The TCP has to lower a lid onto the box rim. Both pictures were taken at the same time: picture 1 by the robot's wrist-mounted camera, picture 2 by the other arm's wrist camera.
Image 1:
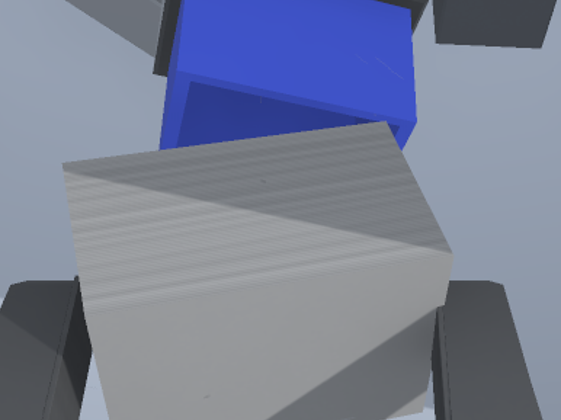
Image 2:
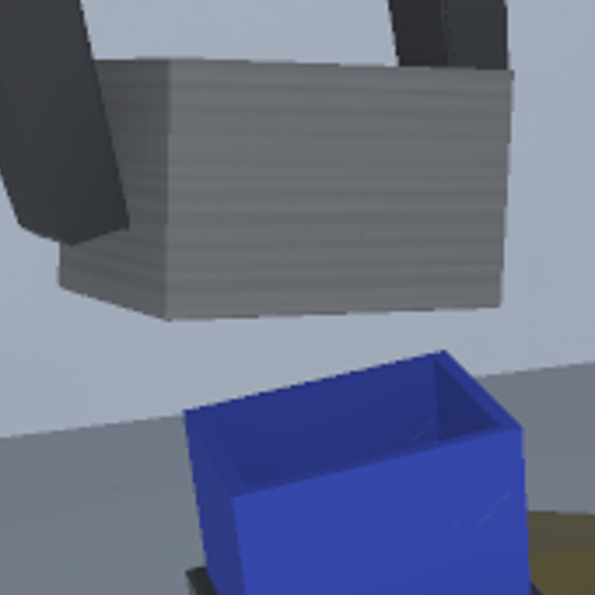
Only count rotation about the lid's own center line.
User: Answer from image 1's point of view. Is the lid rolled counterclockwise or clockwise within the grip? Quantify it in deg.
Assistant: Clockwise, 3°

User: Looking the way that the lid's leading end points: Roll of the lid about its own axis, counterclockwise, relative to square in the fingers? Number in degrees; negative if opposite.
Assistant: -3

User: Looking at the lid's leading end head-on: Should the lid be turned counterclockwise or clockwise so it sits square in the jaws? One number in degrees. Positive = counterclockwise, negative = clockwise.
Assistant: -3
